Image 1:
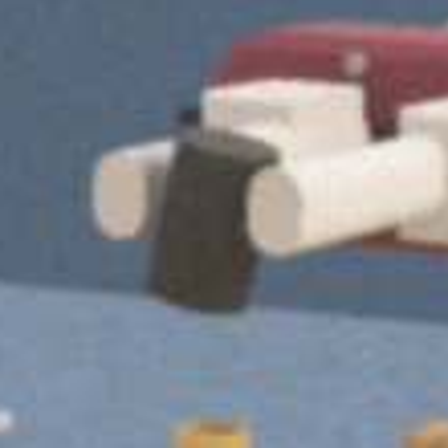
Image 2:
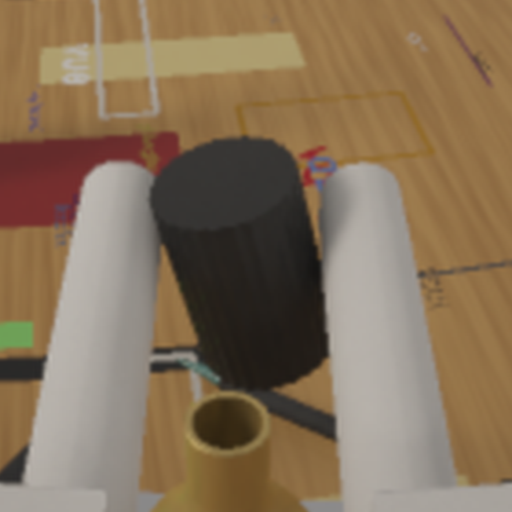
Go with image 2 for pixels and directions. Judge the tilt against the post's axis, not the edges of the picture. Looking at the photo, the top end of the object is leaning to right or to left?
left
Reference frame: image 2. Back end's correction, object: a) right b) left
a
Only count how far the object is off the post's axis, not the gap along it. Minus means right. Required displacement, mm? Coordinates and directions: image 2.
6.4 mm
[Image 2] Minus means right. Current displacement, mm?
-6.4 mm
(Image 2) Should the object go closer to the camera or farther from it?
Farther
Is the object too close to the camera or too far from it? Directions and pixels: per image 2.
Too close
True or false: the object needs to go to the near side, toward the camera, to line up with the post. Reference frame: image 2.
False
